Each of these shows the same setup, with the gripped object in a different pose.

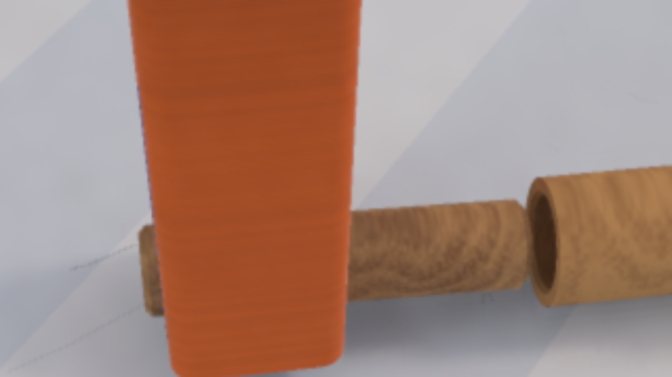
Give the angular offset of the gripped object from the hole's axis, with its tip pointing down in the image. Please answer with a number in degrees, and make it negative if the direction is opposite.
1
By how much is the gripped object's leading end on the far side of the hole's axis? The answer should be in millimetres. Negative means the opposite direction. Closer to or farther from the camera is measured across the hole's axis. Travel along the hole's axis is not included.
-0.1

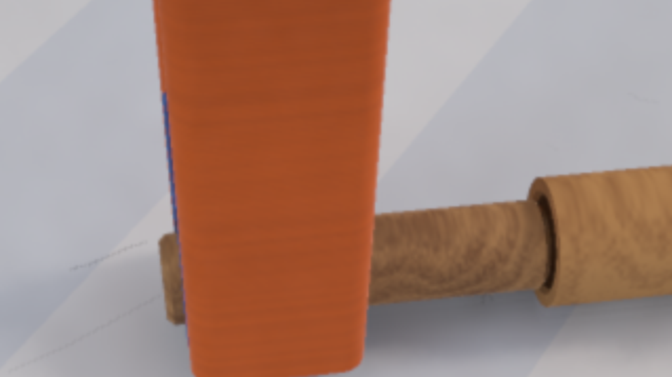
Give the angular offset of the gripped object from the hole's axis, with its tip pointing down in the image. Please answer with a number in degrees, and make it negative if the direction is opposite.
0
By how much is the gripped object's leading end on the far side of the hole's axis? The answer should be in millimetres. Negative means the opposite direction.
0.2

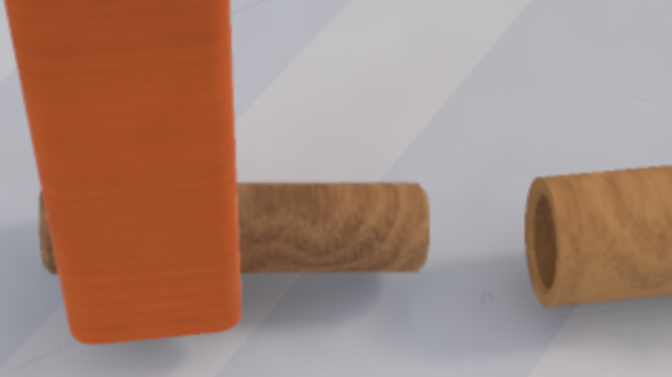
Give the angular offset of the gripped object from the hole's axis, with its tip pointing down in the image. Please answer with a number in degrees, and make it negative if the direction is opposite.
5
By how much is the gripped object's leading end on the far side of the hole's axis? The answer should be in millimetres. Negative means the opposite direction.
3.1

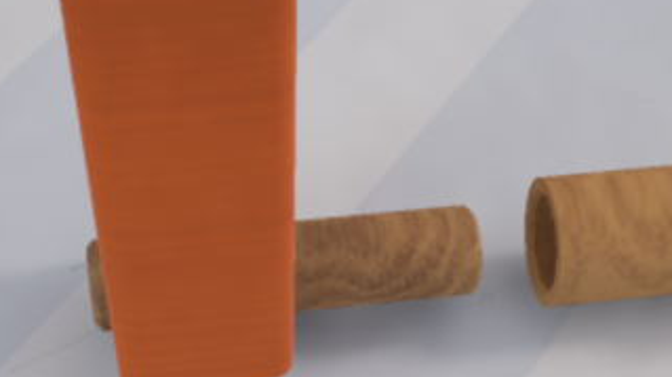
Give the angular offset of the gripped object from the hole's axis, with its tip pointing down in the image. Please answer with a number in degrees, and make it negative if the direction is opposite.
0
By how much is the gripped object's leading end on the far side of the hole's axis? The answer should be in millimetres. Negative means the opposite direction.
0.0

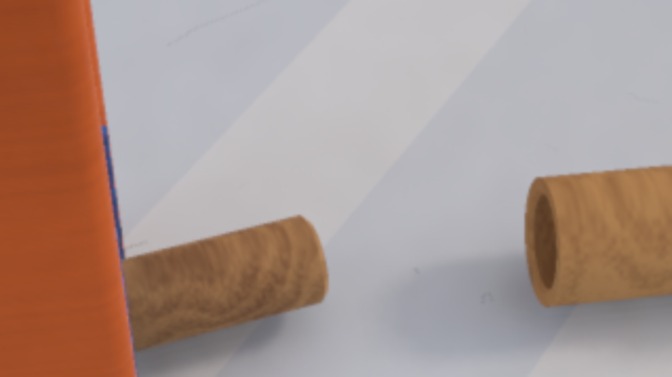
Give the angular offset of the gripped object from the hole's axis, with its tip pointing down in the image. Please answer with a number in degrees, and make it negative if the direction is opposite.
-8
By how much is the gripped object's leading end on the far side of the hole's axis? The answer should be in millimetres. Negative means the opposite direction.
1.4

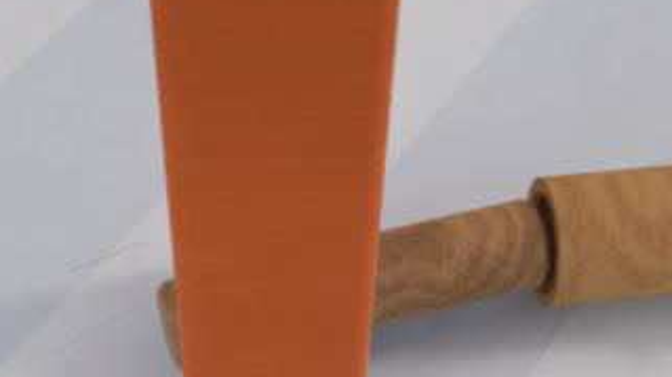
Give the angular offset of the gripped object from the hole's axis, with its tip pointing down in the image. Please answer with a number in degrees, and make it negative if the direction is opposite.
-7
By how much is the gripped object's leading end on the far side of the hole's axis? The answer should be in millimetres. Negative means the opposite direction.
0.2

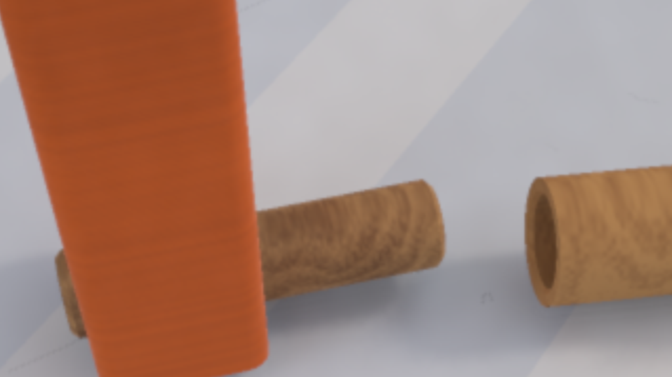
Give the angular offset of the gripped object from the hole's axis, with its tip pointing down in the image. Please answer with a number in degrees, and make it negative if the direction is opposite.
-6
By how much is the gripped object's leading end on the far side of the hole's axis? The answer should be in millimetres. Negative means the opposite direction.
3.3

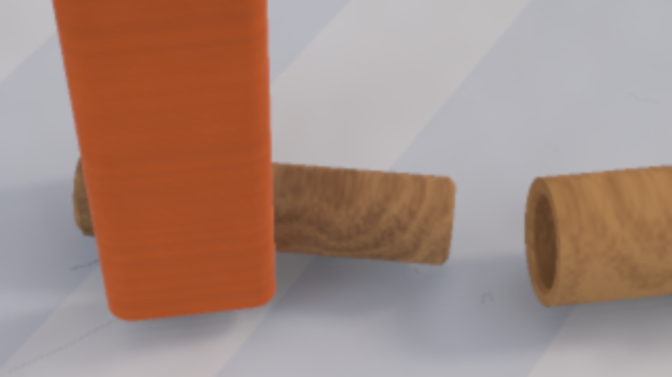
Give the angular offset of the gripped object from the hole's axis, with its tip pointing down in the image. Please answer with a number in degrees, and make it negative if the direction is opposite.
10
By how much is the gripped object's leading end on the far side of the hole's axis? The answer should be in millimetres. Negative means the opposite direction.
3.6
